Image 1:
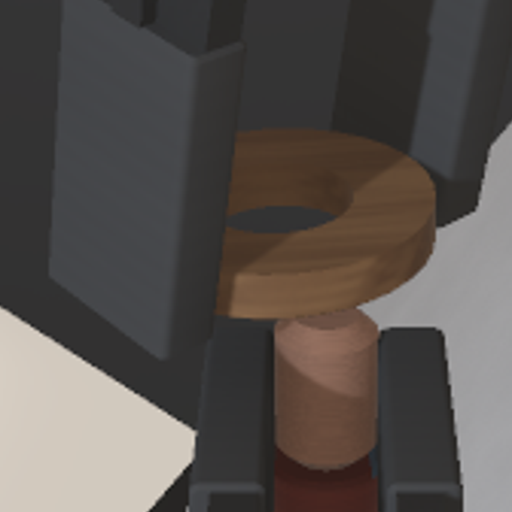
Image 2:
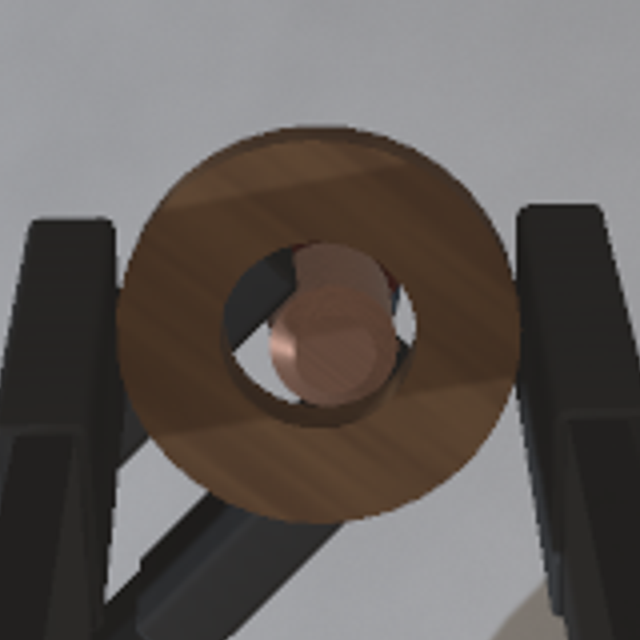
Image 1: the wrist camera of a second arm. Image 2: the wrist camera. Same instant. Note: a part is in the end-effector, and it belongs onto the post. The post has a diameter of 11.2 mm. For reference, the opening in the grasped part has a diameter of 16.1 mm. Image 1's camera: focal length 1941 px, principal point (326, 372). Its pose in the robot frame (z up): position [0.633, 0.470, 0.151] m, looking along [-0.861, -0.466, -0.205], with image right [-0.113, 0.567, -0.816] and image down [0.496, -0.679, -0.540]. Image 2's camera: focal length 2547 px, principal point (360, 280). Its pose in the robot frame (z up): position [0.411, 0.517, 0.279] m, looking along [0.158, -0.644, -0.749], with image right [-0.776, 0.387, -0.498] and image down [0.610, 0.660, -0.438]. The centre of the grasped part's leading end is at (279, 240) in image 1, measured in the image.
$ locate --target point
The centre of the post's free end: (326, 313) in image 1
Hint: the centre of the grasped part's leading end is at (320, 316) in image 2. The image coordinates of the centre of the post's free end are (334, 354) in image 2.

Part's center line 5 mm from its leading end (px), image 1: (277, 198)
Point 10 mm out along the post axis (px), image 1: (326, 229)
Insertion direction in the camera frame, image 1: [0.00, 0.87, 0.50]
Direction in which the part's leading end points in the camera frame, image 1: [0.03, 0.84, 0.54]
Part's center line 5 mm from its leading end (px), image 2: (318, 335)
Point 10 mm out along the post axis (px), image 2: (337, 393)
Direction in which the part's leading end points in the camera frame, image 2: [0.02, -0.31, 0.95]
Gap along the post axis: 7.1 mm
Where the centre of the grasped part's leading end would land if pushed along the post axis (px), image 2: (318, 290)
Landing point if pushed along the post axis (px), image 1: (279, 299)
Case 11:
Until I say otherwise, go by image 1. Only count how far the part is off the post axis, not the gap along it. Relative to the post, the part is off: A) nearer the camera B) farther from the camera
B
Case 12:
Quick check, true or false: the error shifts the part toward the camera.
False
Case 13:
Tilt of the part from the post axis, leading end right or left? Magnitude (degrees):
Right, 2 deg
